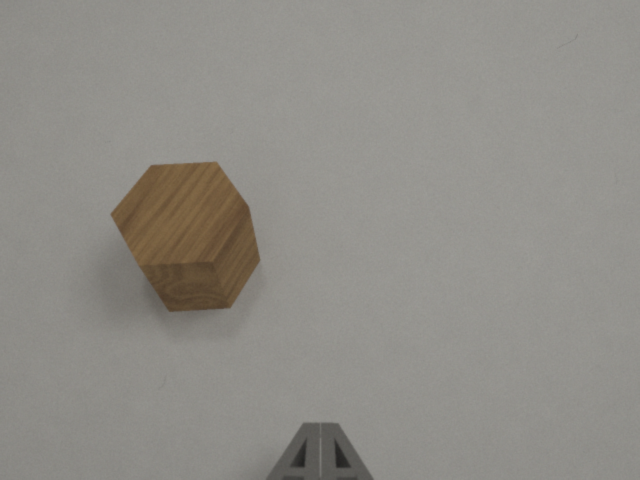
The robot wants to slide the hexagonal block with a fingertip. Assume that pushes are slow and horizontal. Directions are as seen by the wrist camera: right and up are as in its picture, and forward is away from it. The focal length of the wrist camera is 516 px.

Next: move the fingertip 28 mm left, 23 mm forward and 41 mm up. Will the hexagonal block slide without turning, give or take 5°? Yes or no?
Yes

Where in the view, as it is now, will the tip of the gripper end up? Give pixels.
(222, 261)
